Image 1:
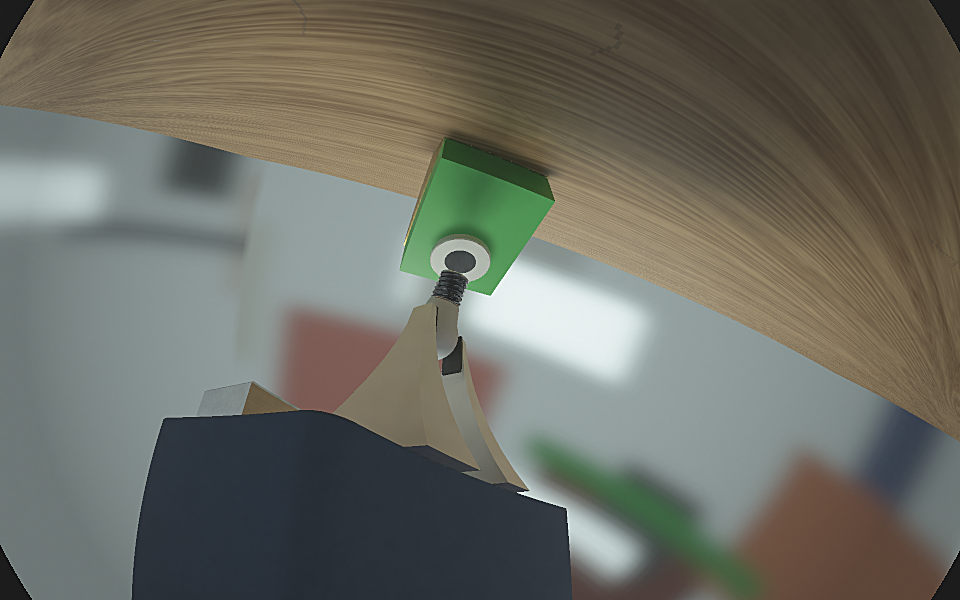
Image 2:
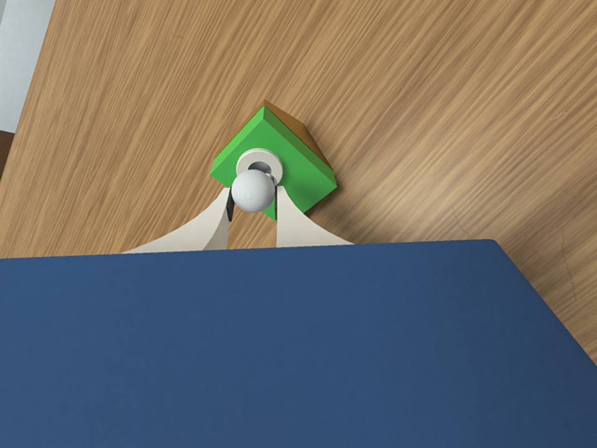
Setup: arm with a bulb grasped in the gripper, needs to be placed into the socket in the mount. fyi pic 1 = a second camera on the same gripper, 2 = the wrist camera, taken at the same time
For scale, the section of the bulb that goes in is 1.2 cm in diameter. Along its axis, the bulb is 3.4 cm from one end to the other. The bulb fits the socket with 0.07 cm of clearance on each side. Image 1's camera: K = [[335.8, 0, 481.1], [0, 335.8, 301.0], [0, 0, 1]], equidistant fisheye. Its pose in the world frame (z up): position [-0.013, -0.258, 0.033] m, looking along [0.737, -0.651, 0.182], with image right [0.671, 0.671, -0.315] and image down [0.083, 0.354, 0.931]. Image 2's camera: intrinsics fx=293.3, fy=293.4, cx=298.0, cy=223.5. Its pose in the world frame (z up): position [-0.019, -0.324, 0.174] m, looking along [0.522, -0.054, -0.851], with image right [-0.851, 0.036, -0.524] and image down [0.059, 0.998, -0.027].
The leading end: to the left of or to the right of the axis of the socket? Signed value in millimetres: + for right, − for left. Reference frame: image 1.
-1.7
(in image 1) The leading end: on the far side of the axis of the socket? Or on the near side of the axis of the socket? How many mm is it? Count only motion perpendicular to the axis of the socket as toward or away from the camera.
3.9 mm to the near side
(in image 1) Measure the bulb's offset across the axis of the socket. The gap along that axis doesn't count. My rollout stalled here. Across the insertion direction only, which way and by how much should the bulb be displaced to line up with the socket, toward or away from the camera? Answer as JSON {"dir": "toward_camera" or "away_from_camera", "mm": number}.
{"dir": "away_from_camera", "mm": 3.9}
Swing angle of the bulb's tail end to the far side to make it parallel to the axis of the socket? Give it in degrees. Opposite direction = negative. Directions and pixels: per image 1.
-23.2
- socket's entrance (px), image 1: [460, 262]
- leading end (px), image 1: [455, 276]
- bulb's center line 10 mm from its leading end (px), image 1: [446, 299]
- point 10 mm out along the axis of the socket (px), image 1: [459, 279]
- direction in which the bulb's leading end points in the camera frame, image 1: [0.32, -0.90, 0.30]
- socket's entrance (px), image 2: [259, 172]
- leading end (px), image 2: [266, 184]
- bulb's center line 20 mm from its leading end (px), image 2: [256, 189]
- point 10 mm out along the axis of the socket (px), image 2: [259, 181]
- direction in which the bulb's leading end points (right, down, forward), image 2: [0.14, -0.25, 0.96]
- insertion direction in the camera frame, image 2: [-0.06, -0.66, 0.75]
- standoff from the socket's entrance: 12.4 mm
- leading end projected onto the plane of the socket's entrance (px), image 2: [267, 172]
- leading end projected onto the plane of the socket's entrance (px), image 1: [456, 255]
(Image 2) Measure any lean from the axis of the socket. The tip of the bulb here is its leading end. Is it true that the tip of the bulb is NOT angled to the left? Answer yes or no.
yes
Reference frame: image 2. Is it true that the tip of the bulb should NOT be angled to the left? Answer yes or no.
no
